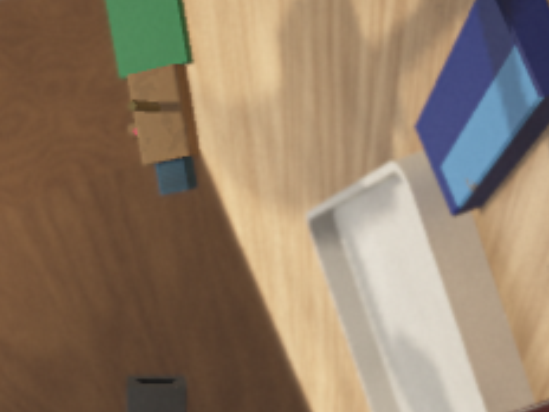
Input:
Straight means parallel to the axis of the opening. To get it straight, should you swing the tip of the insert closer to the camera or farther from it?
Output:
farther

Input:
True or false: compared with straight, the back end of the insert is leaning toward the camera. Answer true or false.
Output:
false

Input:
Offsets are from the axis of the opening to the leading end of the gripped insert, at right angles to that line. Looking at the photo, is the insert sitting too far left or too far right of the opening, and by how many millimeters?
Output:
Too far right, 3 mm

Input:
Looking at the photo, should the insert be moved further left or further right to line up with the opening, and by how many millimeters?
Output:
Further left, 3 mm

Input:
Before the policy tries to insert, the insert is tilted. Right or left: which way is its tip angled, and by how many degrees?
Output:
Right, 11 degrees

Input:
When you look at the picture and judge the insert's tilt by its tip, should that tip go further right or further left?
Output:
The tip should go further left.

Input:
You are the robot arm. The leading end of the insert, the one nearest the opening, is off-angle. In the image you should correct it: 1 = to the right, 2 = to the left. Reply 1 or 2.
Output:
2
